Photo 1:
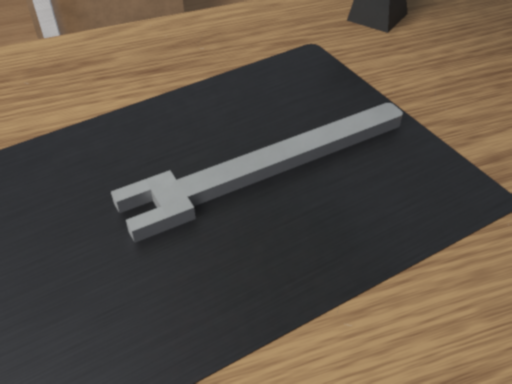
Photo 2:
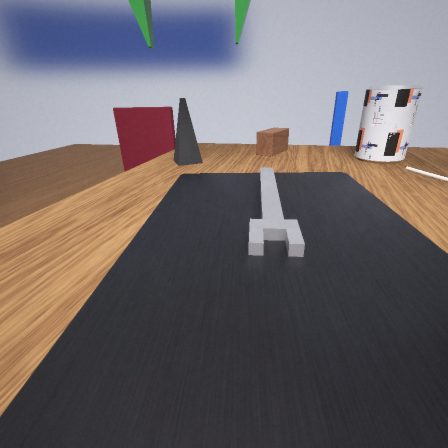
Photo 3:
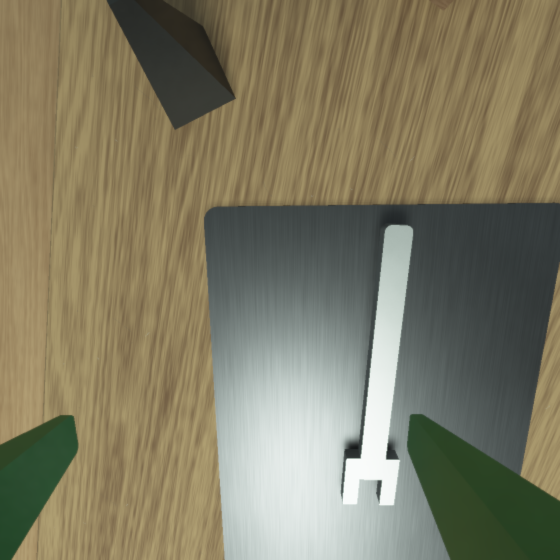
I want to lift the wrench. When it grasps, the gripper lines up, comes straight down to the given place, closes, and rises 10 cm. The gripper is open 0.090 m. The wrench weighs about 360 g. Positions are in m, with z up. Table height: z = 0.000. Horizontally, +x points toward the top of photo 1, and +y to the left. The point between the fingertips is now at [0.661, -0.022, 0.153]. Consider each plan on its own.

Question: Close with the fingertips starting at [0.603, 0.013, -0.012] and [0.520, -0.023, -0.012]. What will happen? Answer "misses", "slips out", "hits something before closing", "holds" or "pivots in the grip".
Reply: hits something before closing

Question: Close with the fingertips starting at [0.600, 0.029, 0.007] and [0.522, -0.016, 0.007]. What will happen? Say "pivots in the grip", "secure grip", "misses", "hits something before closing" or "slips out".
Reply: secure grip

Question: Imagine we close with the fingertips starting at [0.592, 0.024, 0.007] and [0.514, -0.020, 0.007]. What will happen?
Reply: It's held firmly, and lifts cleanly.
